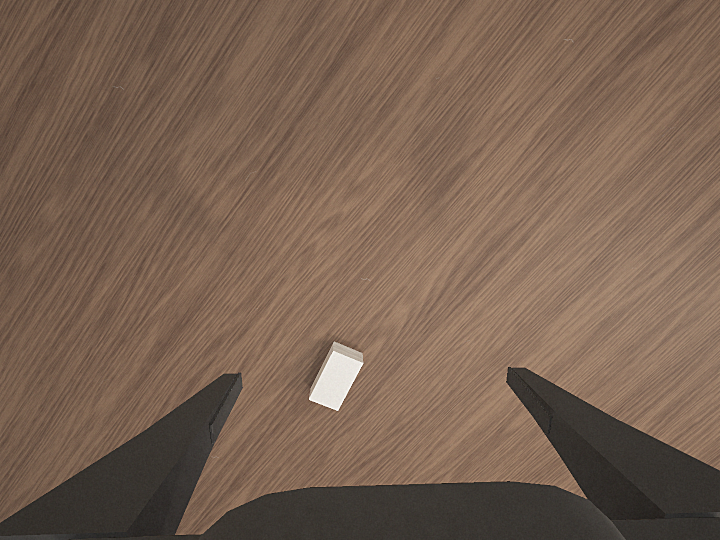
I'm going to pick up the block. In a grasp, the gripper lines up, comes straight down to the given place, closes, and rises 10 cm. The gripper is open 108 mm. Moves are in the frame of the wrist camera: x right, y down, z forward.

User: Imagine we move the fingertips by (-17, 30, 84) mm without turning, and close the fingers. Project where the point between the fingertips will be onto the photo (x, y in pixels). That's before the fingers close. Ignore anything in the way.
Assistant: (344, 381)

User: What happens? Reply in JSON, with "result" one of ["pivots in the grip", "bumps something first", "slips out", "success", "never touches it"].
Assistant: {"result": "success"}
